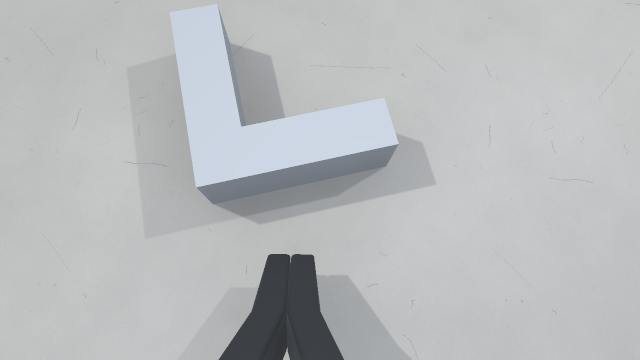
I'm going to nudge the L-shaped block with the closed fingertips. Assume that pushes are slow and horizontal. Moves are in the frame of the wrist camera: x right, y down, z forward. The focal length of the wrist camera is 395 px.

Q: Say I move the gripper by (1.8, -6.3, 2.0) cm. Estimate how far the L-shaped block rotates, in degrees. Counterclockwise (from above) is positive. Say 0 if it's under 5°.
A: 33

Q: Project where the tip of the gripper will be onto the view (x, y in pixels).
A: (336, 116)

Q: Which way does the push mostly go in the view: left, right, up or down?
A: up

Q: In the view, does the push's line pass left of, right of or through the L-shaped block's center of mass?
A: Right of it
